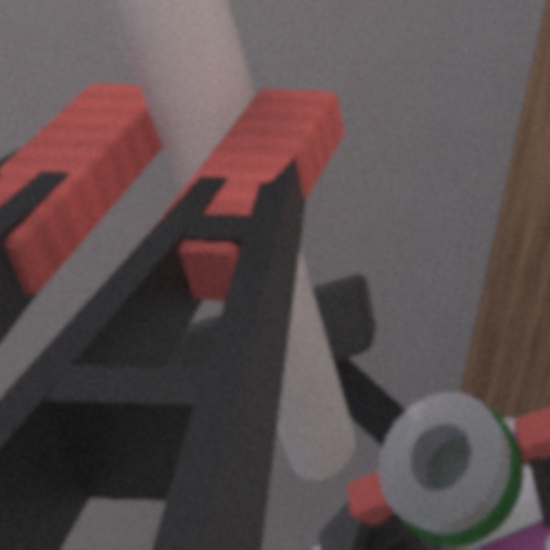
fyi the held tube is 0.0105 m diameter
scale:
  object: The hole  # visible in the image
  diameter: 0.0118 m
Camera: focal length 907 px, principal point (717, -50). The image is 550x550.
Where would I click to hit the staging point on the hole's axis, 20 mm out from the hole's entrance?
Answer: (423, 441)
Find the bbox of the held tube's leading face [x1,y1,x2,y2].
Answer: [290, 417, 354, 480]
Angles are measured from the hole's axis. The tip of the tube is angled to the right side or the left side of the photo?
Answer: It is angled to the left side.
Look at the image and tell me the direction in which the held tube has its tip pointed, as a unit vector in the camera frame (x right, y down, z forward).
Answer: [-0.11, 0.78, 0.61]
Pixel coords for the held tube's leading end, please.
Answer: (323, 448)
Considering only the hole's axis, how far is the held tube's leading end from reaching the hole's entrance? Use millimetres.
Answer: Can't tell exactly from nearly end-on: roughly 16 to 40 mm. A look from the side would help.
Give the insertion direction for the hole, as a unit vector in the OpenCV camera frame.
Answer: [-0.08, 0.59, 0.80]
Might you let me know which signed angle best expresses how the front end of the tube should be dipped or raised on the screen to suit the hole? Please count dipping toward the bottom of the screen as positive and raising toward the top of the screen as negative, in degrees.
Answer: -15°
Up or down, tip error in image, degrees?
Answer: Down 15°
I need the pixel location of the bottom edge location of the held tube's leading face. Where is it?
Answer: (313, 480)
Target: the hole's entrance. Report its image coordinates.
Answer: (440, 456)
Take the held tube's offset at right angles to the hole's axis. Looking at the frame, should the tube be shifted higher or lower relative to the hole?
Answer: Higher
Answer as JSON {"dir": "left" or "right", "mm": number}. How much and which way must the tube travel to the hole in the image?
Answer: {"dir": "right", "mm": 13.9}
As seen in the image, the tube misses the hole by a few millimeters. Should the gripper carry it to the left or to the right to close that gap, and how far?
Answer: To the right, 13.9 mm
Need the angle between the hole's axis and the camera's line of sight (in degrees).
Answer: 13
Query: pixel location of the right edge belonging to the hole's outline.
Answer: (469, 457)
